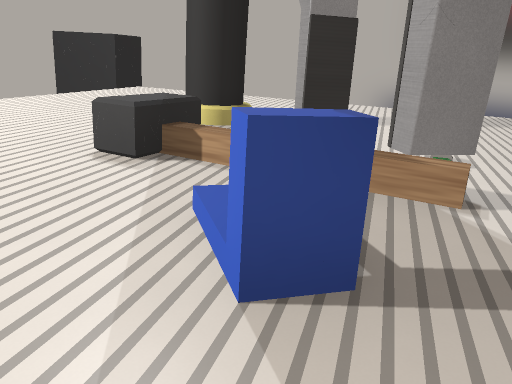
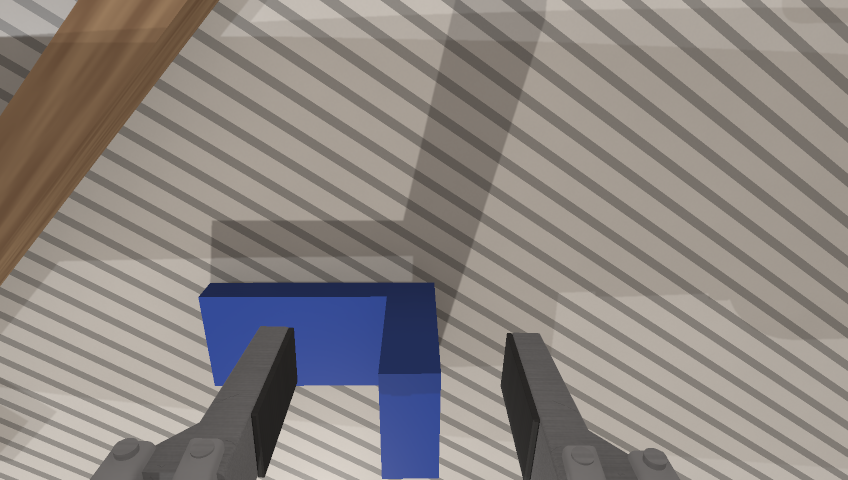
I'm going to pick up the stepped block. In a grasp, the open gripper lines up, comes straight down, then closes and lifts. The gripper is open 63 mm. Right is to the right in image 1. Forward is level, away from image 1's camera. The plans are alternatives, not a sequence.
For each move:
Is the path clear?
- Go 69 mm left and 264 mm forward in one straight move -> No.
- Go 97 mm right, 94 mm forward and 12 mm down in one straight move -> Yes.
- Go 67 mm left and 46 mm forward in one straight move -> No.
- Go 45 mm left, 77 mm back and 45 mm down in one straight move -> No.
